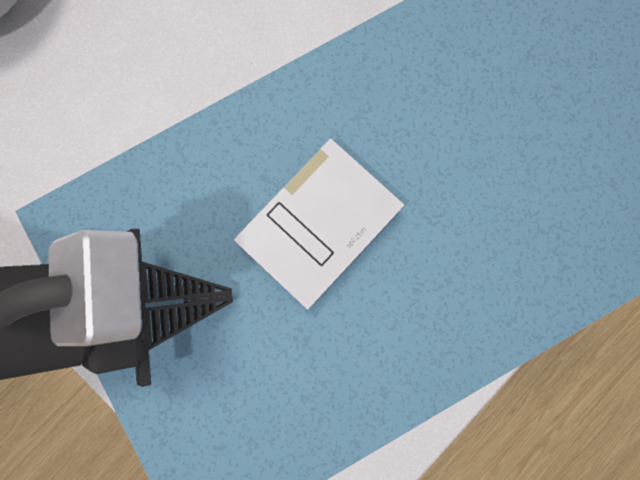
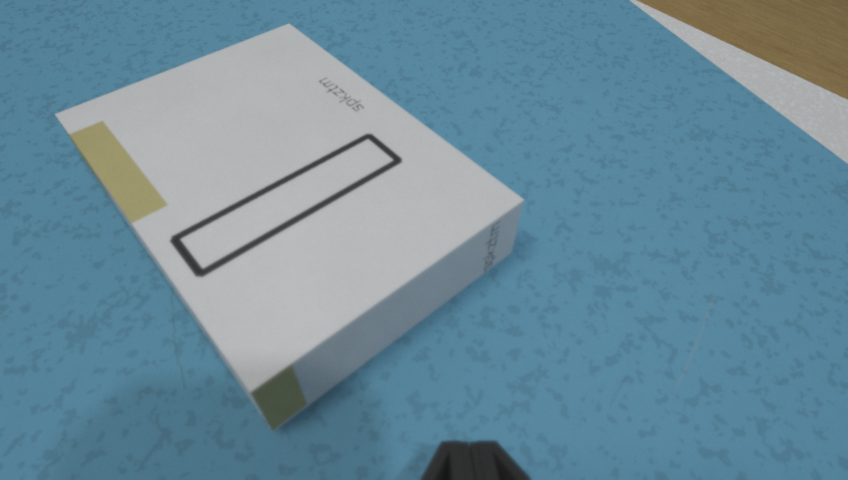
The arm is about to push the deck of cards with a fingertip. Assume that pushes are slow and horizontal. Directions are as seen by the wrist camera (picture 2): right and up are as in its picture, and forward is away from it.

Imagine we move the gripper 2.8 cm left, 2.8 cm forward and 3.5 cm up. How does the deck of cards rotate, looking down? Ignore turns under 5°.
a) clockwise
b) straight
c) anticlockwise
b
